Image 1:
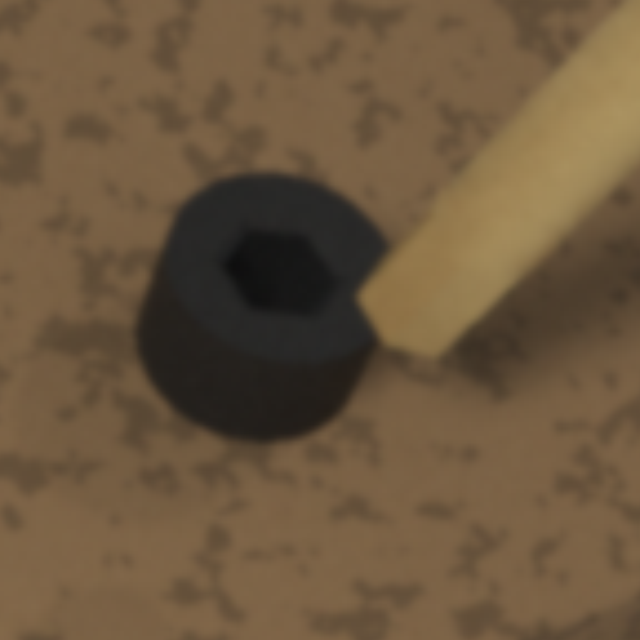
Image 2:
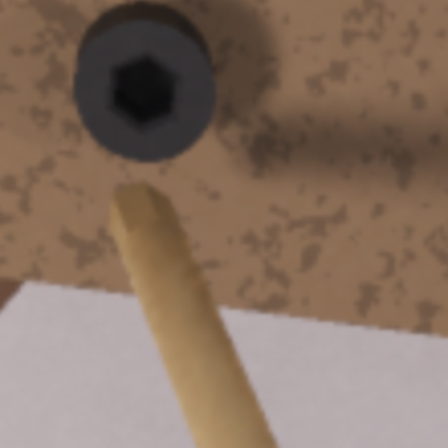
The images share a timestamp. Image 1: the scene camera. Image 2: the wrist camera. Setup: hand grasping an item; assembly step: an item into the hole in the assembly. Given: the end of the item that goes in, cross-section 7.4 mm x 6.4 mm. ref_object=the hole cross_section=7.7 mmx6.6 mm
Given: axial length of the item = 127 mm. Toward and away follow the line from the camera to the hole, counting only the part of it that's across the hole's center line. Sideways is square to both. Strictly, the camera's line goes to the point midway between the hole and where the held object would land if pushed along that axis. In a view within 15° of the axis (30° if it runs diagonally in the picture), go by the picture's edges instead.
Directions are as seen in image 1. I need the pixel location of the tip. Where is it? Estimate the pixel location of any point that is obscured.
(405, 313)
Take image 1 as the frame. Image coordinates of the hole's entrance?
(281, 265)
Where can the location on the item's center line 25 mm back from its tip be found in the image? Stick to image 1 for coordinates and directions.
(617, 98)
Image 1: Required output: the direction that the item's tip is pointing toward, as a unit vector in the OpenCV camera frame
[-0.31, 0.49, 0.81]
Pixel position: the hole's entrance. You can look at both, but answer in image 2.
(145, 92)
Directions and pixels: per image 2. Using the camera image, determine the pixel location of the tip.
(138, 209)
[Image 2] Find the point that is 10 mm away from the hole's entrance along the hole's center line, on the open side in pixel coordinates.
(145, 116)
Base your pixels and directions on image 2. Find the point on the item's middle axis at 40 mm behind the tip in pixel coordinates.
(215, 394)
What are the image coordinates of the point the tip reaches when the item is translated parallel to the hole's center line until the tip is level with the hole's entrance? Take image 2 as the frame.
(137, 186)
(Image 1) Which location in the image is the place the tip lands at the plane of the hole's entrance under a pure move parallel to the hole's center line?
(370, 386)
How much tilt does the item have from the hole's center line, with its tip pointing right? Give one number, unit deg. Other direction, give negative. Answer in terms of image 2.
-10
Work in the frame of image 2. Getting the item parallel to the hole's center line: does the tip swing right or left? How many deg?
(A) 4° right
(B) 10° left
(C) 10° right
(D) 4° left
C
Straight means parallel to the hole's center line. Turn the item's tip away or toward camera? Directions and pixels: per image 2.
away
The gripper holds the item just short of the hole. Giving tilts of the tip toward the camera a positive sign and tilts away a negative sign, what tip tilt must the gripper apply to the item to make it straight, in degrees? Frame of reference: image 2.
-10°
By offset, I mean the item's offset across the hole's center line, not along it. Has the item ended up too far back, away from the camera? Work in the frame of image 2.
Yes
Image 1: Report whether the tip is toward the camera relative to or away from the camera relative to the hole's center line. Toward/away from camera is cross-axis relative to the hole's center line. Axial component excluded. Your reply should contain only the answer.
toward
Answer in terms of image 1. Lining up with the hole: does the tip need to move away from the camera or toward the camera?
away
